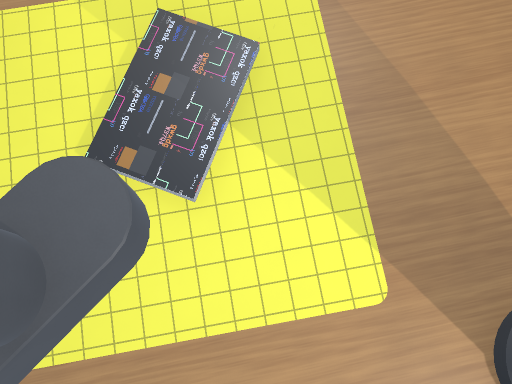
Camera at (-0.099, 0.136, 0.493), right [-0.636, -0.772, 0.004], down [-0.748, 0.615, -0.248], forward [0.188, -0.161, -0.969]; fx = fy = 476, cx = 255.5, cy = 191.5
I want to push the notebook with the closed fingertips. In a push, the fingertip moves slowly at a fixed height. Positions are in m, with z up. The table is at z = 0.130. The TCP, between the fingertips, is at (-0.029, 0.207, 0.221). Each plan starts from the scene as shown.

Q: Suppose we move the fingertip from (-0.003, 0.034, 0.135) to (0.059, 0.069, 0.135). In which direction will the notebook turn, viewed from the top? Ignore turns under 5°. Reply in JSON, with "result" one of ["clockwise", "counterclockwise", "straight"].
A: {"result": "straight"}

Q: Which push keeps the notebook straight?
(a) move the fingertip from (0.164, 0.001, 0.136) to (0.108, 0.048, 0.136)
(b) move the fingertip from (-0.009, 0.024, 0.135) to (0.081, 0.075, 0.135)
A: (a)

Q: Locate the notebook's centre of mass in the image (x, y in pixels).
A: (175, 101)

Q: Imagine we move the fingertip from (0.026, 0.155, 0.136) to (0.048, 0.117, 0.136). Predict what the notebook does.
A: It slides along with almost no turn.

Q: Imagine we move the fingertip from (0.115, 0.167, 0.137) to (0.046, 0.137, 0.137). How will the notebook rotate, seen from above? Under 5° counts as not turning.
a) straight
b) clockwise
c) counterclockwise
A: c

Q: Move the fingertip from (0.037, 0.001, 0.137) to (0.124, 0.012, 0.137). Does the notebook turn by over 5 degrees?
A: Yes

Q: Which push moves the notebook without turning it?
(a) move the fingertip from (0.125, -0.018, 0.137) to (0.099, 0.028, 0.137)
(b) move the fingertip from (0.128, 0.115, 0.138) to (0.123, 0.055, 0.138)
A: (a)

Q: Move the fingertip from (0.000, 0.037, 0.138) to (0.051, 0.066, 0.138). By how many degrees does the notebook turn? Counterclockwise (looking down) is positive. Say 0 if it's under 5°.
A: 0
